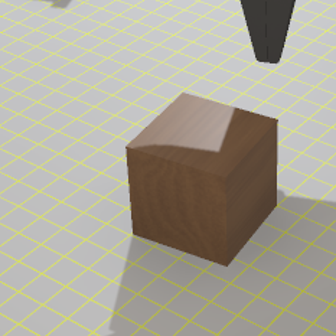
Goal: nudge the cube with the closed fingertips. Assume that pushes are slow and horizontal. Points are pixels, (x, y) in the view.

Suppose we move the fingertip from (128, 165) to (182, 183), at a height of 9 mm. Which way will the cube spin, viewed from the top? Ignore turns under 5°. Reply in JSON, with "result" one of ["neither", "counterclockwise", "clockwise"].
{"result": "clockwise"}
